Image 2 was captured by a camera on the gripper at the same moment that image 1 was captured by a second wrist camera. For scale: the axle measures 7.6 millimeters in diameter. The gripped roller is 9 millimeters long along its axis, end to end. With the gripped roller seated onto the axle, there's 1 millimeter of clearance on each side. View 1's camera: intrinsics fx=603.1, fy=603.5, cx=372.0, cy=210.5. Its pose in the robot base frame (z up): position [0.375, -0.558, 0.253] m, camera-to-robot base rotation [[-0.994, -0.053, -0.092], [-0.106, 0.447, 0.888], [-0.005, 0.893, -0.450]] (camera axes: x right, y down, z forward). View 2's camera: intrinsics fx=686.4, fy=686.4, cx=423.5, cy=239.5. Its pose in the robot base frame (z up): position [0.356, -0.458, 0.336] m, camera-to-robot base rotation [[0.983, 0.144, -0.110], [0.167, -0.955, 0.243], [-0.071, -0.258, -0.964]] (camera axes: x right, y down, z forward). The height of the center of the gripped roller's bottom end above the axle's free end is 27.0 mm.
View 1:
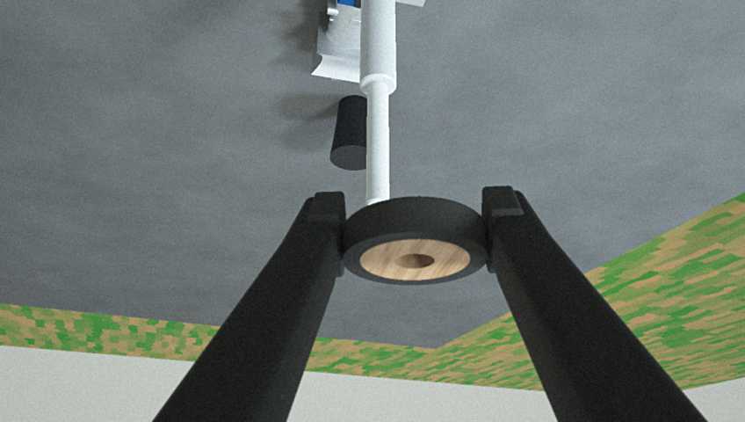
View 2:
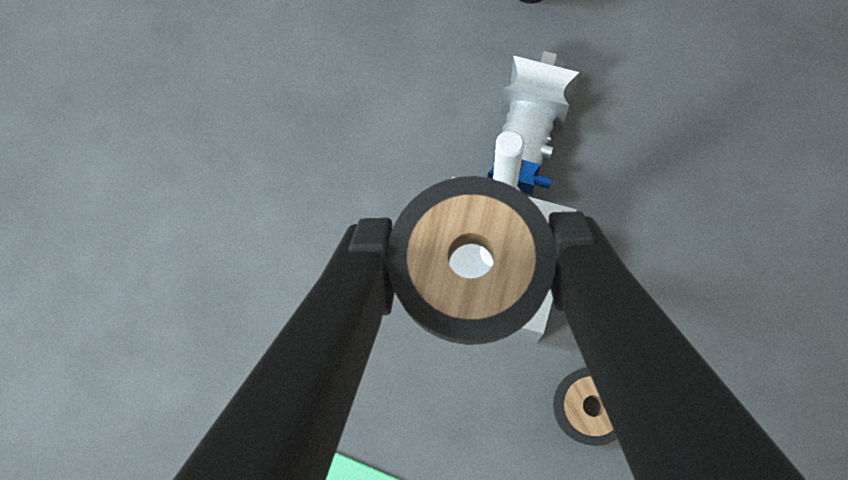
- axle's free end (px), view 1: (377, 205)
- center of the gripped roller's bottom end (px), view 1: (413, 227)
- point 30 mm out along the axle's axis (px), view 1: (377, 292)
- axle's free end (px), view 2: (510, 142)
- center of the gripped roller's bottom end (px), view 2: (471, 265)
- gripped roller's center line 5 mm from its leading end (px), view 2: (470, 260)
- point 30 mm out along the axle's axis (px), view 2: (517, 90)
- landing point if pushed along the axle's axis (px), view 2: (471, 288)
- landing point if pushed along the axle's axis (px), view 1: (411, 136)
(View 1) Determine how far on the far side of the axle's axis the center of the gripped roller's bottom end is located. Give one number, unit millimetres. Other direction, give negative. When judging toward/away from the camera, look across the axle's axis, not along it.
-40.4
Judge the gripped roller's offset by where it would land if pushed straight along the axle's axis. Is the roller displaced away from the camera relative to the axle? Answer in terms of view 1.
No
